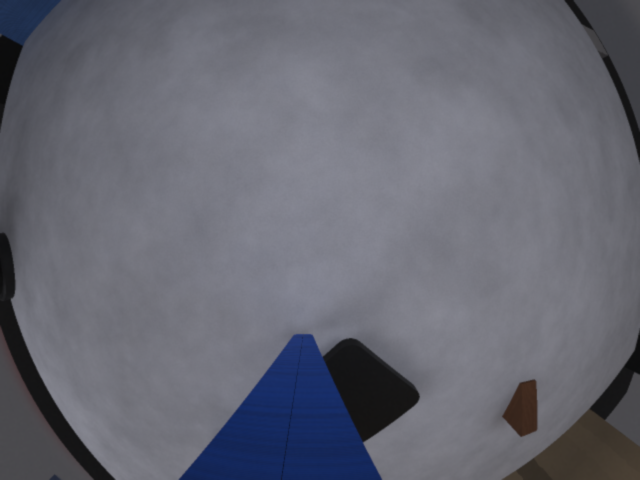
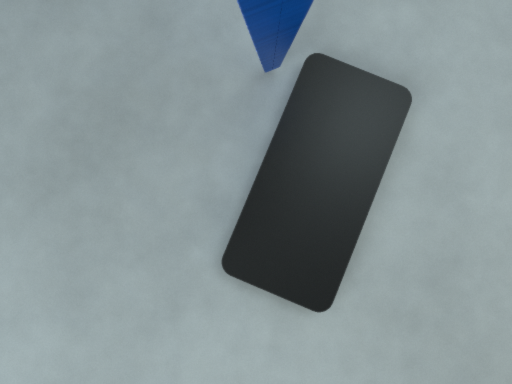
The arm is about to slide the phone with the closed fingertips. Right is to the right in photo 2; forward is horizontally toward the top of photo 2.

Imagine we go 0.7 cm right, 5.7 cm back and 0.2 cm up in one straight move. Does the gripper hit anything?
Yes.
